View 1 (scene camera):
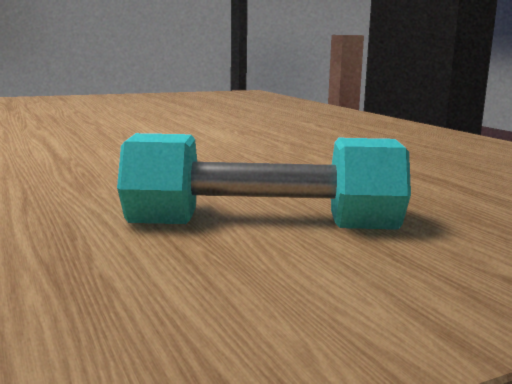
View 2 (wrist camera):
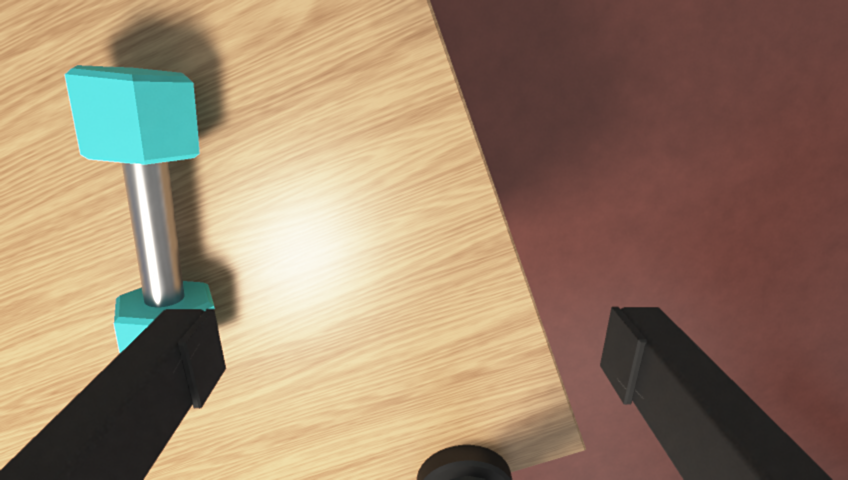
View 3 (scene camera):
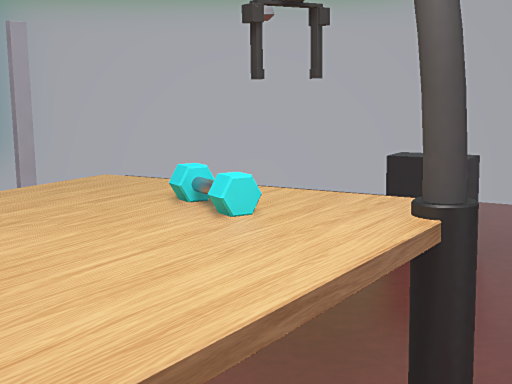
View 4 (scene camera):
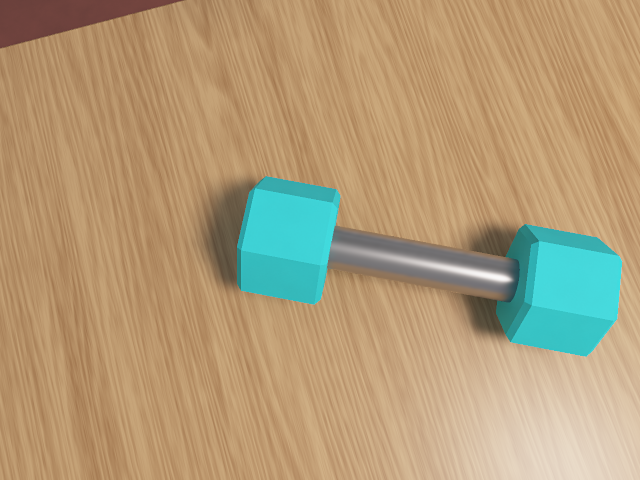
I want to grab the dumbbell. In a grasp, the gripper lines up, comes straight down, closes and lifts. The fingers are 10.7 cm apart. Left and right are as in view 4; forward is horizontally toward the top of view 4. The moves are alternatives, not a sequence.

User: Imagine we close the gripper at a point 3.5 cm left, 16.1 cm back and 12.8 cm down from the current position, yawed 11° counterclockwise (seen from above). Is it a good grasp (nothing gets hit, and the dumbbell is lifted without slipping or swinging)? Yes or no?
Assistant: No

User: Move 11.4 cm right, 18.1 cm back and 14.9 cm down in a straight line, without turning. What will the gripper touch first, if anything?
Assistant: Nothing

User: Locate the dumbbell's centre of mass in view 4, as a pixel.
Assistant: [421, 263]
